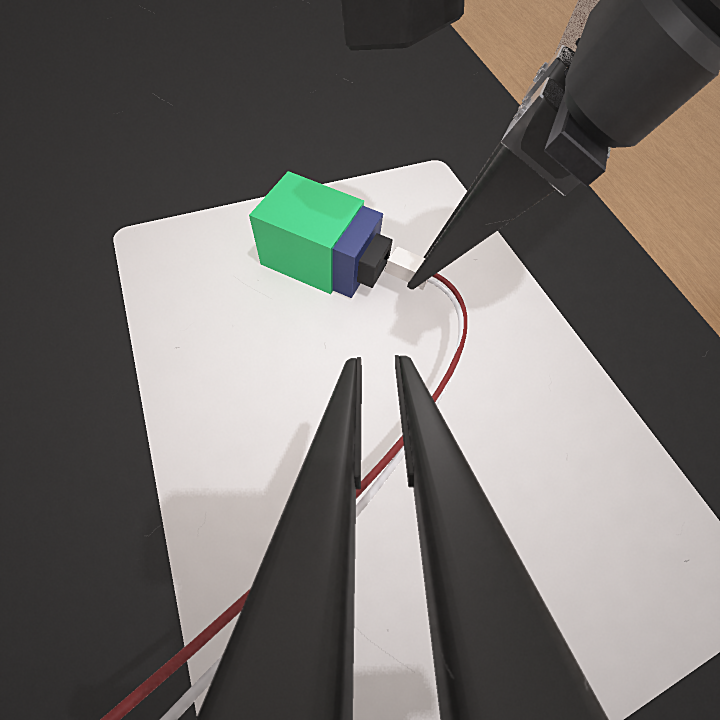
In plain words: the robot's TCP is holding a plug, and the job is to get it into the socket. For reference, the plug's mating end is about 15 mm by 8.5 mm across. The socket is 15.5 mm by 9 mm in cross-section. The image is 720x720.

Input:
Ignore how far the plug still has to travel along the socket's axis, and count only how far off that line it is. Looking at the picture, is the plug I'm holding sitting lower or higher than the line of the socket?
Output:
higher
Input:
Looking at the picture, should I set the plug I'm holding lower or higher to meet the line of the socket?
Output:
lower
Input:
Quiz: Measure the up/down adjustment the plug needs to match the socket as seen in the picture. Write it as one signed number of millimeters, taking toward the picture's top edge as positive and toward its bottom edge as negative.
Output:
-4.3 mm
